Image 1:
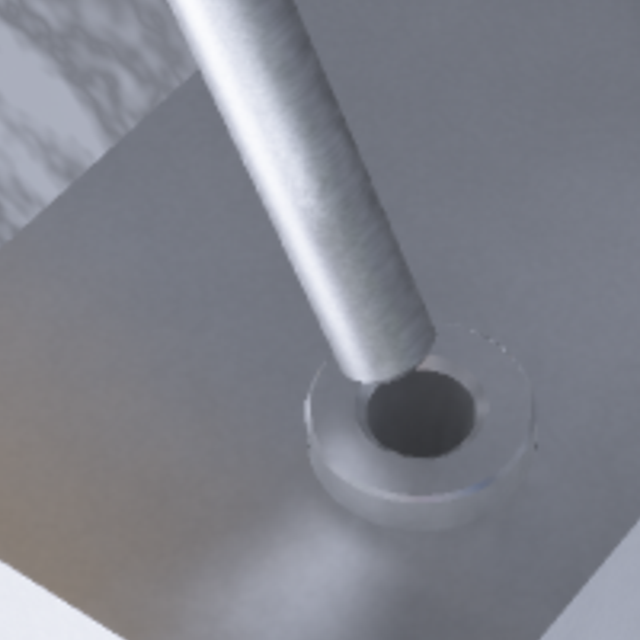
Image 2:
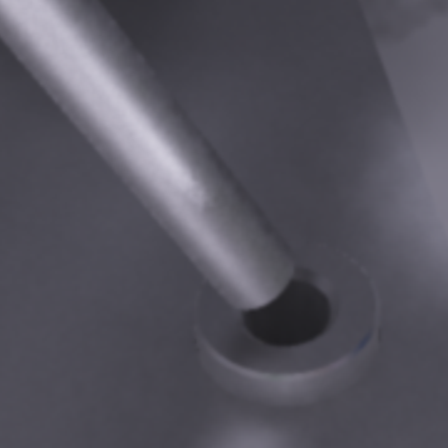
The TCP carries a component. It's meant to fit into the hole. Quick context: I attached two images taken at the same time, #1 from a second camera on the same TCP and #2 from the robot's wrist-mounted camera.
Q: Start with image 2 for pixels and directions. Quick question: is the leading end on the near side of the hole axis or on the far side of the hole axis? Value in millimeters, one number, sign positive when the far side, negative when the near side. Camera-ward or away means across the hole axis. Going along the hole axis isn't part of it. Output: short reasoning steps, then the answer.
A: Image 2: leading end at (262, 279), hole at (286, 306)
Image 1: leading end at (392, 358), hole at (421, 406)
Let g be the gap along the axis, d the offset away from image 2's camera, and s the offset to the right in image 2
s ≈ -2.0 mm
In image 2 it looks 2.6 mm out along the axis: 0.69 g + 0.73 d + 0.01 s = 2.6
In image 1 it looks -2.1 mm across the axis (right is positive): 0.73 d + 0.69 s = -2.1
Solving: g = 4.8 mm, d = -1.0 mm
So: -1.0
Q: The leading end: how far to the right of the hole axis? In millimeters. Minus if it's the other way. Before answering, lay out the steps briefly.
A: Leading end at (262, 279), hole at (286, 306)
Gap along the axis ≈ 4.8 mm
Pushed straight in, it lands at (265, 315)
Its miss has a component of 21.1 px left
Scale that way ≈ 10.51 px/mm
Offset = 21.1 / 10.51 = 2.0 mm
So: -2.0
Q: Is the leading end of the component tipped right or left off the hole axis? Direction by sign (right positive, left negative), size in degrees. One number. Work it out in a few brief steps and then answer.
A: Leading end at (262, 279)
30 mm back along its center line: (87, 64)
If it were straight, that would be at (239, 10)
The difference has a component of 157.0 px left
At about 12.51 px/mm, that's 157.0 / 12.51 = 12.5 mm
Its back end leans asin(12.5 / 30) = 25° that way, so its leading end points right
So: +25
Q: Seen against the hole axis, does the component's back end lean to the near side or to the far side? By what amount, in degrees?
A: Near side, 3°
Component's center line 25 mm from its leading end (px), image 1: (262, 69)
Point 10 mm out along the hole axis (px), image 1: (419, 320)
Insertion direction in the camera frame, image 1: [-0.03, 0.51, 0.86]
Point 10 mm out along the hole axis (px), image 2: (280, 228)
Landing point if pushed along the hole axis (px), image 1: (394, 398)
